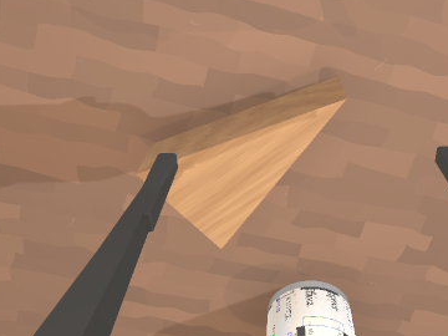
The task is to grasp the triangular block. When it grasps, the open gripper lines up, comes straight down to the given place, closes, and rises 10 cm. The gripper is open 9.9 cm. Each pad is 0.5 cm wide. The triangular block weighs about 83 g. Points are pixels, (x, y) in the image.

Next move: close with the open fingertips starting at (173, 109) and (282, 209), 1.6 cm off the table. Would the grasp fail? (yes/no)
no
